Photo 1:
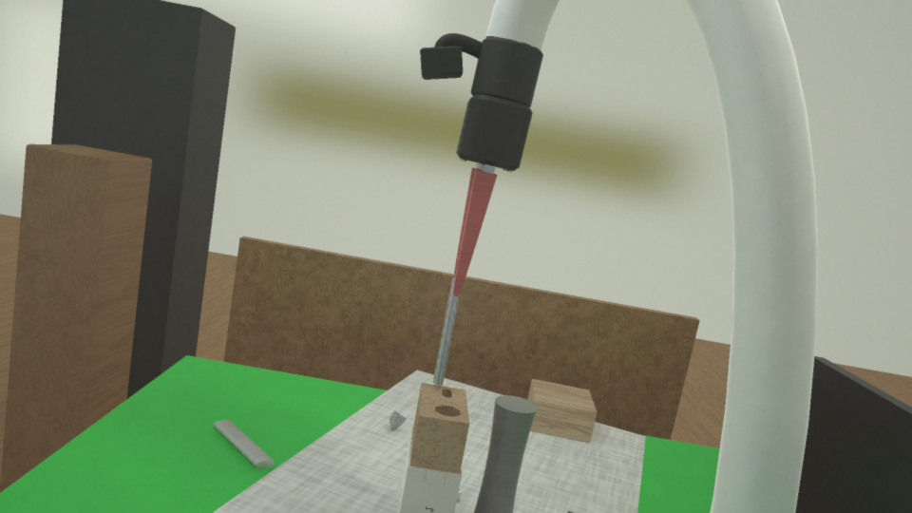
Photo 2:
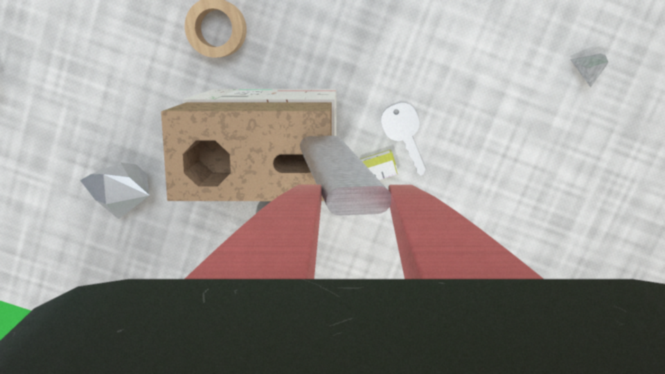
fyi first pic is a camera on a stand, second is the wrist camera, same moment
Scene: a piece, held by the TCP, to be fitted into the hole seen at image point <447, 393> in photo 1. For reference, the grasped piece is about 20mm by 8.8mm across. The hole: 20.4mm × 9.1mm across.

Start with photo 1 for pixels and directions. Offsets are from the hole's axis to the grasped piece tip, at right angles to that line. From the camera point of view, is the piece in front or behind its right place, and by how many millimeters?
Behind, 12.1 mm
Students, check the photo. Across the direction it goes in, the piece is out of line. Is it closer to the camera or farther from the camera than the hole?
Farther
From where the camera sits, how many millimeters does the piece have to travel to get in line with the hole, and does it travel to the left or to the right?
10.1 mm, to the right
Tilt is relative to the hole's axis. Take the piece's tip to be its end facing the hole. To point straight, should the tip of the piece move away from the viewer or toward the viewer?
away
